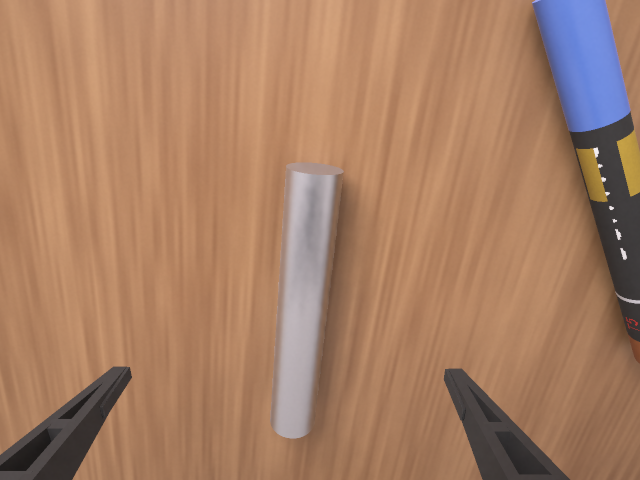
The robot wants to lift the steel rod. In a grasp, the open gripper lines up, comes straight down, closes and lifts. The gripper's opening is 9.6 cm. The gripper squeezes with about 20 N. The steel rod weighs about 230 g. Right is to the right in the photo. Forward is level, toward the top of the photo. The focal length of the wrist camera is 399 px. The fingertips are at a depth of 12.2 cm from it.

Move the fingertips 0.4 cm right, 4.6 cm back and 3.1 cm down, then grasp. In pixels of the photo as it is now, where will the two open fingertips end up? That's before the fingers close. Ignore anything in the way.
(191, 409) and (419, 411)

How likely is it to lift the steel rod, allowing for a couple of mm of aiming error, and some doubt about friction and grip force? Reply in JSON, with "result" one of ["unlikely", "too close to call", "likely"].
{"result": "likely"}

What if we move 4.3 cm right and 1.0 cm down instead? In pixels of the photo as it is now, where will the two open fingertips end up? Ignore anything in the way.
(274, 351) and (565, 353)

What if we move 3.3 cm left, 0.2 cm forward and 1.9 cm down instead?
(58, 331) and (333, 332)

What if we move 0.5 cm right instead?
(148, 371) and (461, 373)

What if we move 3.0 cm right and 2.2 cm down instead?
(242, 330) and (510, 332)
